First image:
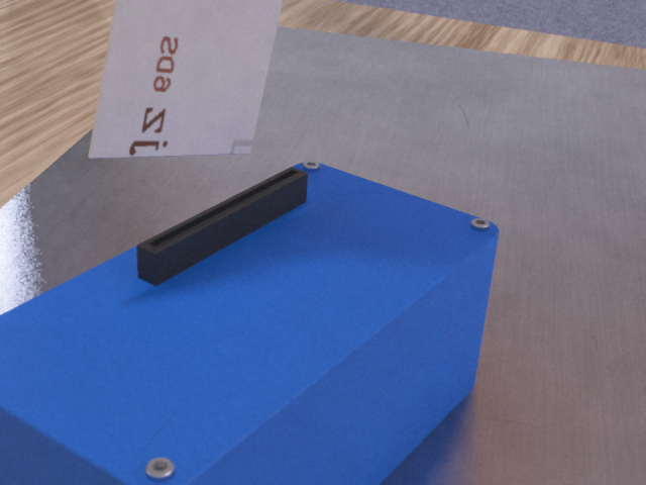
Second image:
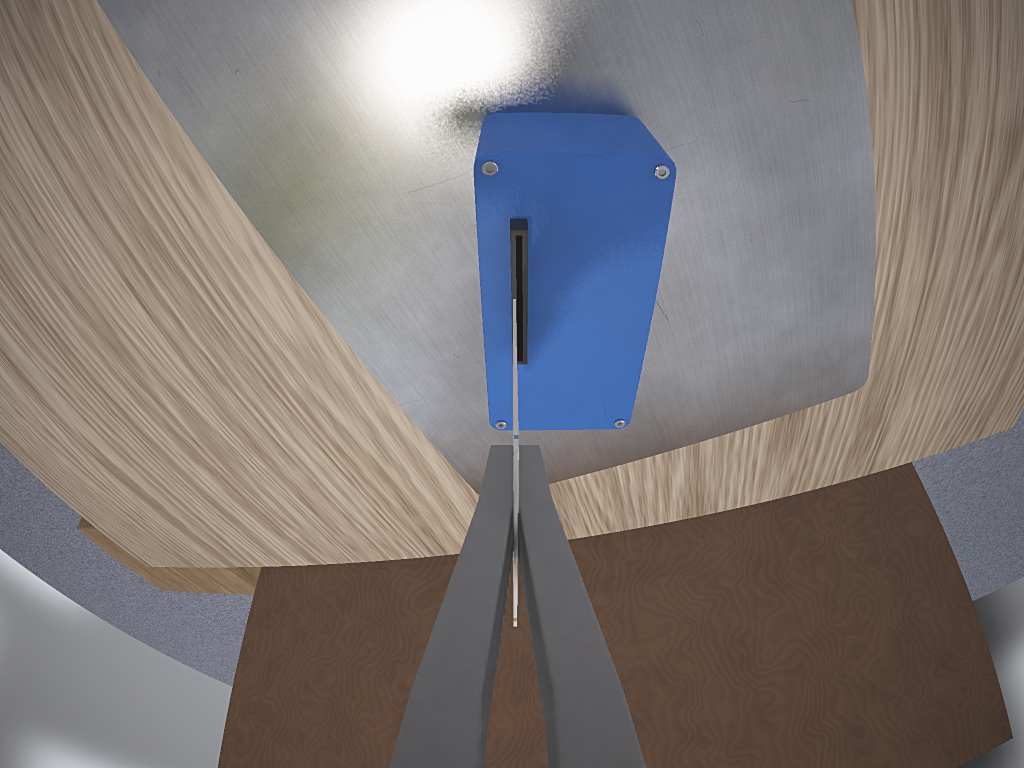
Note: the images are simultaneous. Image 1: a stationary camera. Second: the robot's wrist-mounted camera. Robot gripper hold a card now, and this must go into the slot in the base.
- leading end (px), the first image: (177, 155)
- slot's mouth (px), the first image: (229, 204)
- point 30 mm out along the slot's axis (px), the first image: (231, 91)
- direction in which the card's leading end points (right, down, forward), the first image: [-0.23, 0.94, 0.24]
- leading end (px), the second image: (514, 372)
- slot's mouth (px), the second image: (519, 304)
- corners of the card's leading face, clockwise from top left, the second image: (513, 303), (515, 303), (515, 433), (512, 433)
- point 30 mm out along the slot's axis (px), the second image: (520, 359)
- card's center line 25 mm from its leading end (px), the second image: (514, 408)
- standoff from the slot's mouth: 18.1 mm
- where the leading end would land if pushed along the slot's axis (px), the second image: (514, 339)
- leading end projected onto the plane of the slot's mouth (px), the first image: (178, 225)
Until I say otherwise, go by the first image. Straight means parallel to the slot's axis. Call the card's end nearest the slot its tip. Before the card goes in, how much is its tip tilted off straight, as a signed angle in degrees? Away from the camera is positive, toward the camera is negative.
-12°
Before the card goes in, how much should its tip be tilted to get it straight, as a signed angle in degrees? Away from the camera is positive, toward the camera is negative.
+12°
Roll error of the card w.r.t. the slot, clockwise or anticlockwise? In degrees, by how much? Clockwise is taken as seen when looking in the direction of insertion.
clockwise, 1°
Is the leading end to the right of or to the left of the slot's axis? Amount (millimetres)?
left, 12.5 mm
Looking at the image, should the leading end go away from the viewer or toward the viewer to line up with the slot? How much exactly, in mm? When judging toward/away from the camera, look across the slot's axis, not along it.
away, 10.9 mm
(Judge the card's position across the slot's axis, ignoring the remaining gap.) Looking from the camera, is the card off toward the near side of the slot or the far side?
Near side
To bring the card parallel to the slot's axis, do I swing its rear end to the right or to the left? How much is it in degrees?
left, 11°
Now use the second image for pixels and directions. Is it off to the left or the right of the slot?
left
